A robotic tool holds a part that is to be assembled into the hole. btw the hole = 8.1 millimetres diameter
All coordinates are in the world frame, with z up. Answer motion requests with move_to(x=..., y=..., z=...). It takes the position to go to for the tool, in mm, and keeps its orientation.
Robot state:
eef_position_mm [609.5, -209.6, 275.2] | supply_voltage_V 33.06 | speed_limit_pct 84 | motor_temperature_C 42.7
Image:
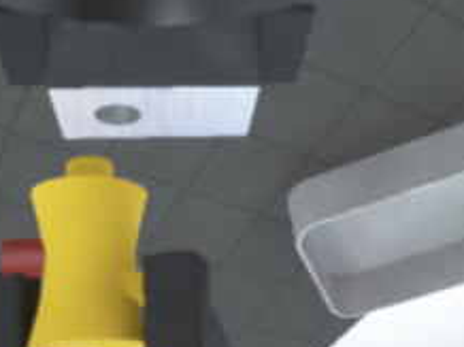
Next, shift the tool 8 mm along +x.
move_to(x=617.5, y=-209.6, z=275.2)
